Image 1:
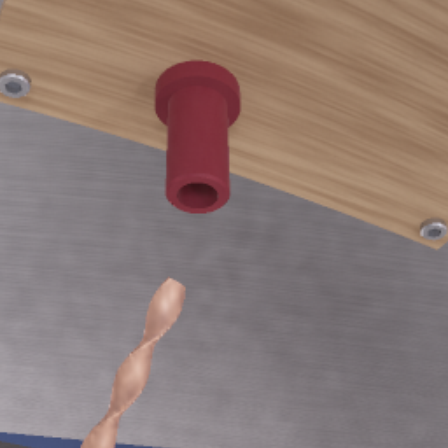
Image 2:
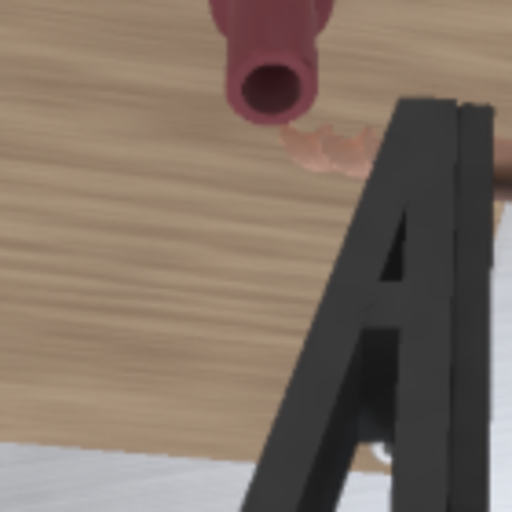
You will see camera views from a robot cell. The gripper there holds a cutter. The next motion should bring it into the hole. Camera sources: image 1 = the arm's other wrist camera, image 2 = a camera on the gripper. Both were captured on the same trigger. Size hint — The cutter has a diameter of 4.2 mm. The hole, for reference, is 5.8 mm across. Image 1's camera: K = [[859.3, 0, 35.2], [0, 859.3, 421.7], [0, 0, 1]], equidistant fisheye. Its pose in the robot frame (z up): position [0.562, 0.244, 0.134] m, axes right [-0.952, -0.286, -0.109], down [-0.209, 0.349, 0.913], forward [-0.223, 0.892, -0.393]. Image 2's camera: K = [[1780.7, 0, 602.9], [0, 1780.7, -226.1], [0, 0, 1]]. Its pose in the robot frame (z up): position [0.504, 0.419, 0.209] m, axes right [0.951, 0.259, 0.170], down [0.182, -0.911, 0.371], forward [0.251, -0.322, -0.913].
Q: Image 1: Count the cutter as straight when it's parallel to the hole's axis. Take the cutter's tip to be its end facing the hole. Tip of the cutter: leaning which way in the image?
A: Right
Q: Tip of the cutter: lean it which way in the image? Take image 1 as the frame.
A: Left
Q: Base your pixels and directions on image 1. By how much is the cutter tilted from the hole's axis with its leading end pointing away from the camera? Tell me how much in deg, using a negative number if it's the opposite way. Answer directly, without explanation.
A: -26
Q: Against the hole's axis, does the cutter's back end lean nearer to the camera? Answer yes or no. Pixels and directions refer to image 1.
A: No
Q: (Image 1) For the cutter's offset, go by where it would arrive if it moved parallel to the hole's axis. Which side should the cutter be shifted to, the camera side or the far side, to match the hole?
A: The camera side, 1.9 mm.
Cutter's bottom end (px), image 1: (176, 282)
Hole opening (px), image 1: (197, 195)
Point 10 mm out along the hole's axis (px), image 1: (196, 254)
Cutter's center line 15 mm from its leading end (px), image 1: (128, 385)
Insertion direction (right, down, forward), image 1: [0.11, -0.91, 0.39]
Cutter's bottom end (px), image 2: (295, 143)
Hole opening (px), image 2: (272, 89)
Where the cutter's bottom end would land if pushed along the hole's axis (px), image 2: (293, 66)
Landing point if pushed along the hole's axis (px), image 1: (179, 204)
